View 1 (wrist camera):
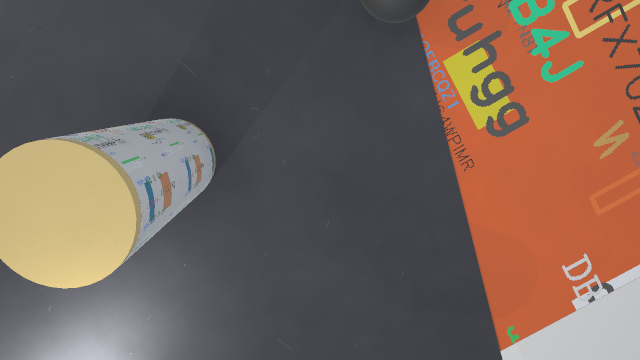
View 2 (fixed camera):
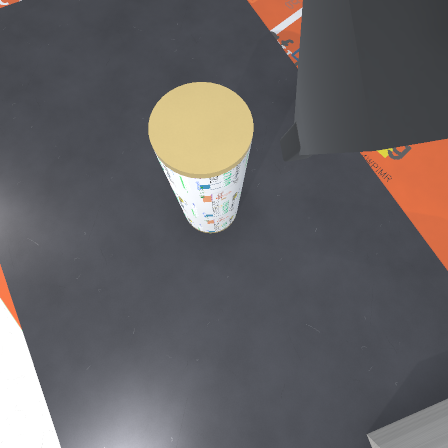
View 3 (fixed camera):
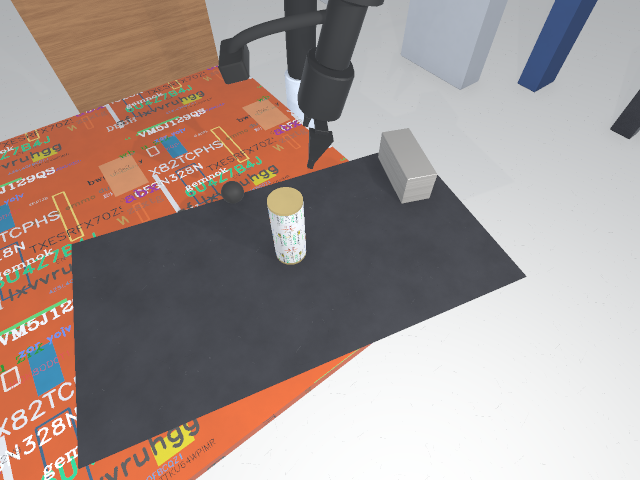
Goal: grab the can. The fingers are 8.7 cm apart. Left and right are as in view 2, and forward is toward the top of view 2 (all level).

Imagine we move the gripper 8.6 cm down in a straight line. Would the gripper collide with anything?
No.
